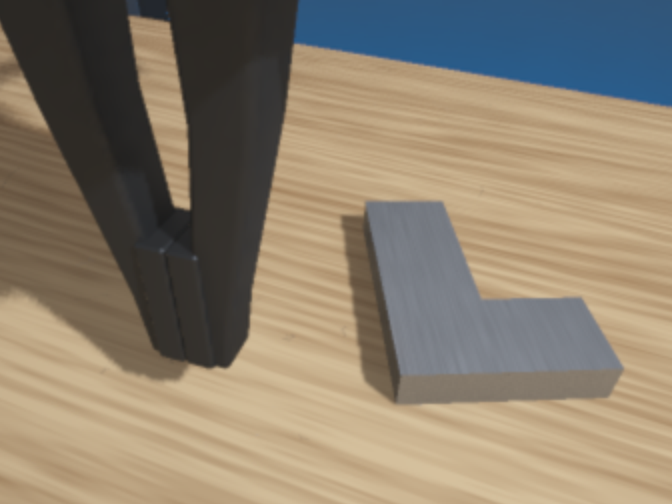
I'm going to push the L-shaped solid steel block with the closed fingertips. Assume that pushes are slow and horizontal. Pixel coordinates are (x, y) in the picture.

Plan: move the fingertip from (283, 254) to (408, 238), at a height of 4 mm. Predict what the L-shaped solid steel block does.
It slides, and turns clockwise by about 25° (seen from above).
